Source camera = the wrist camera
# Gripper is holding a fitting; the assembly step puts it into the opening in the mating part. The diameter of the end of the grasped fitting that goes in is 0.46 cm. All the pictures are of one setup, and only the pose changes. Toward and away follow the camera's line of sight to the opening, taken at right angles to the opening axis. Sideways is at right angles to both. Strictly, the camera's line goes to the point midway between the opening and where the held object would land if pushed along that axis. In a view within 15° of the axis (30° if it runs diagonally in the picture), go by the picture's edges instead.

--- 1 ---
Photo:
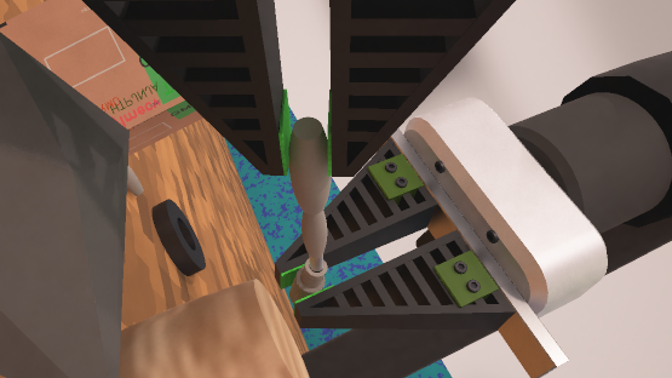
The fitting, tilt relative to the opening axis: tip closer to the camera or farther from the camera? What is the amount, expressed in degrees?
farther, 7°

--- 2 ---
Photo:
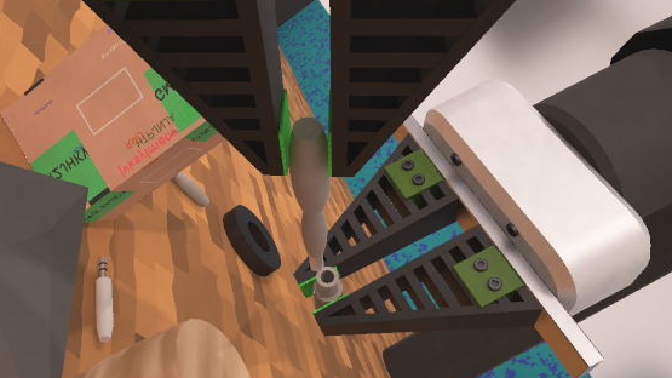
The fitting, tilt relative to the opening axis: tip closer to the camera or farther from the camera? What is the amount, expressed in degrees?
0°

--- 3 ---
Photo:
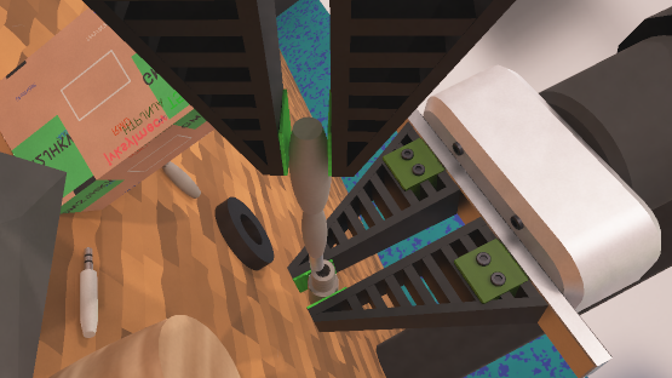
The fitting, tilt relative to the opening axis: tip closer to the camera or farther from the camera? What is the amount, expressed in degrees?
closer, 1°

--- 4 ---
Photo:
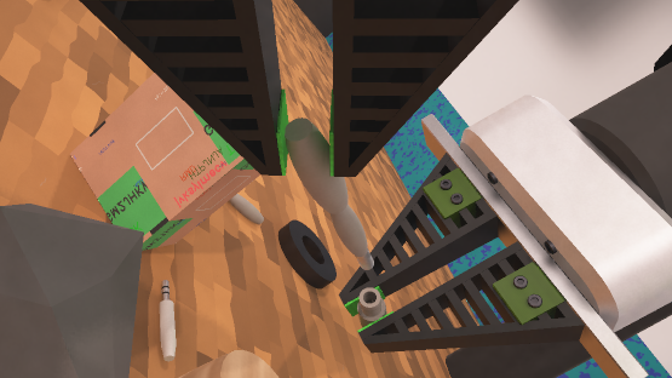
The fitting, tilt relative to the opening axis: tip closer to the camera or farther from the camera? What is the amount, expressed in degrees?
closer, 1°

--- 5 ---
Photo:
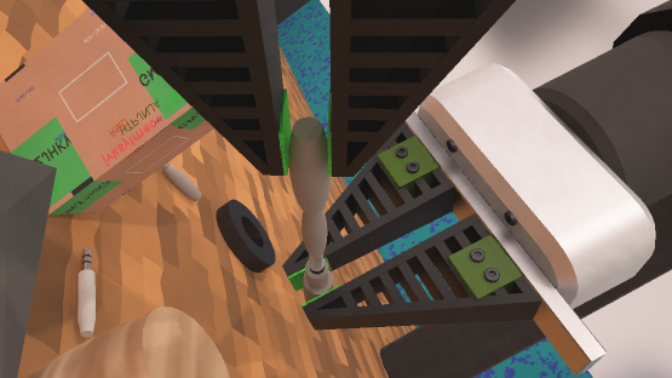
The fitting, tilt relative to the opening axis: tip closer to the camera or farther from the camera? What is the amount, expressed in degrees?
0°

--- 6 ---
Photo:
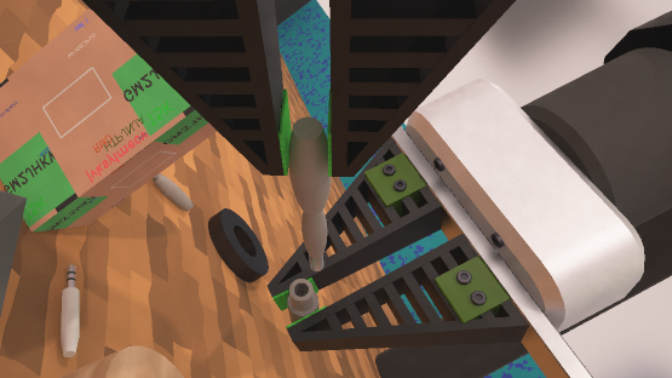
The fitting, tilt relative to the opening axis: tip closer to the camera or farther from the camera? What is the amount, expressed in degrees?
0°

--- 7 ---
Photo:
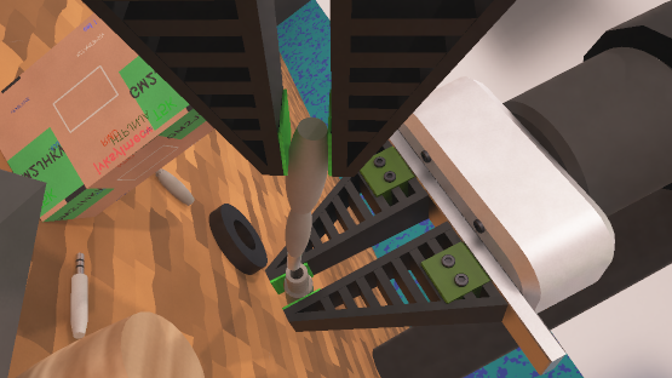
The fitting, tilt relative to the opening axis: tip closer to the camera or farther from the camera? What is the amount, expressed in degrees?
farther, 1°
